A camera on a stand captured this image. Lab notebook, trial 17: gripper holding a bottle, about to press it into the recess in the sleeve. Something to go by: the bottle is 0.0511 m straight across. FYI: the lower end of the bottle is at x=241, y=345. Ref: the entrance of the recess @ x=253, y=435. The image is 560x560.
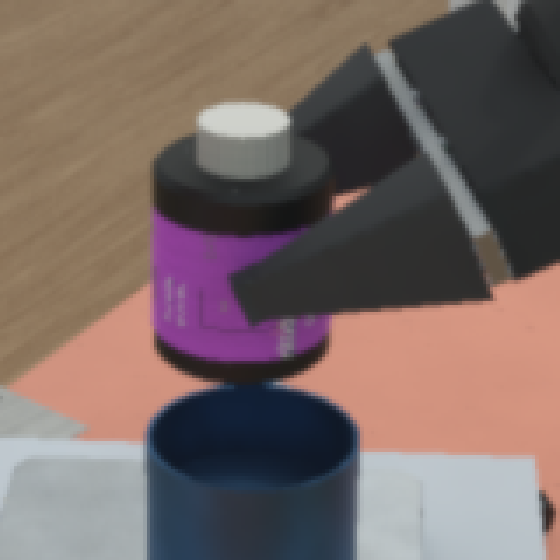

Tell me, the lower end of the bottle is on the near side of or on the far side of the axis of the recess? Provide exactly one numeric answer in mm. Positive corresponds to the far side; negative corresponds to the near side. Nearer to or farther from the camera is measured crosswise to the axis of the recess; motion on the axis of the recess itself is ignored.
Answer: -0.5
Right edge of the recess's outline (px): x=355, y=436
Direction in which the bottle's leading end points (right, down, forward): [-0.01, 0.90, 0.45]
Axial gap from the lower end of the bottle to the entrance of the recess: 29.9 mm
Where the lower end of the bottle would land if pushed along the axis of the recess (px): x=240, y=435
